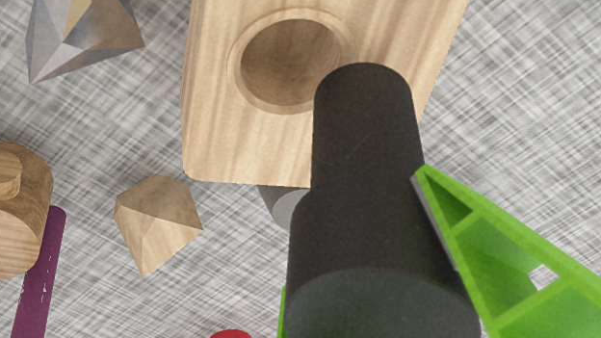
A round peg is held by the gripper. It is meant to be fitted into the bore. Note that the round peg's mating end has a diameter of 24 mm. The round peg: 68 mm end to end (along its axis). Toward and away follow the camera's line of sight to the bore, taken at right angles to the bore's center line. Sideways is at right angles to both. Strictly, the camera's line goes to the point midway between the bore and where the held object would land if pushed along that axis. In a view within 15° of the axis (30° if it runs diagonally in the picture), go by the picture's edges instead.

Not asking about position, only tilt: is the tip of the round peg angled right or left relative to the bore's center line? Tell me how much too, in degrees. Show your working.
Tip at [361, 97]
50 mm back along its center line: [372, 247]
If it were straight, that would be at [433, 249]
The difference has a component of 56.4 px left
At about 5.47 px/mm, that's 56.4 / 5.47 = 10.3 mm
Its back end leans asin(10.3 / 50) = 12° that way, so its tip points right
=> right, 12°
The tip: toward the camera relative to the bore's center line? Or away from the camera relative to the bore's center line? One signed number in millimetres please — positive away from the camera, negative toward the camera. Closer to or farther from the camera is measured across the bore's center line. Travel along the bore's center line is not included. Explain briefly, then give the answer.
Tip at [361, 97], bore at [292, 67]
Gap along the axis ≈ 6.2 mm
Pushed straight in, it lands at [355, 84]
Its miss has a component of 37.9 px away from the camera
Scale that way ≈ 3.08 px/mm
Offset = 37.9 / 3.08 = 12.3 mm
=> 12.3
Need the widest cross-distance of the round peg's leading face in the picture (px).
81 px
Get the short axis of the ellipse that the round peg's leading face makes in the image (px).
63 px
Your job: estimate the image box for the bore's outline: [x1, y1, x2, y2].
[240, 21, 344, 109]
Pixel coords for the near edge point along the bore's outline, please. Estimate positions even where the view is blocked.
[274, 26]
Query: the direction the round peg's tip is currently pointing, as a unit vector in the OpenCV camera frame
[0.21, -0.57, 0.80]
